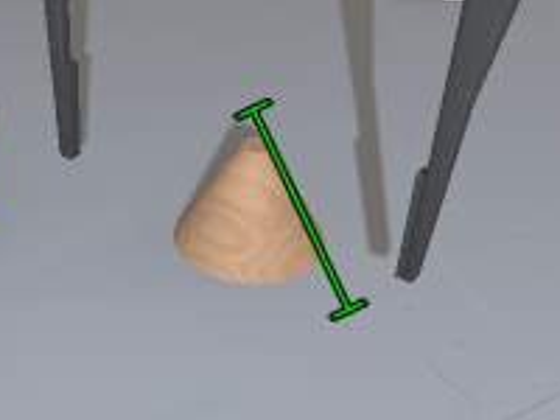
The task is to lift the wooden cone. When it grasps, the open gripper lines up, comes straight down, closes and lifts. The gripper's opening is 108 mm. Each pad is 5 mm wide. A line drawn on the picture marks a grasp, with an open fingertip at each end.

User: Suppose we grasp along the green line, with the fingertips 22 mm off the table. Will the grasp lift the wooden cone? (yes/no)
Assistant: no
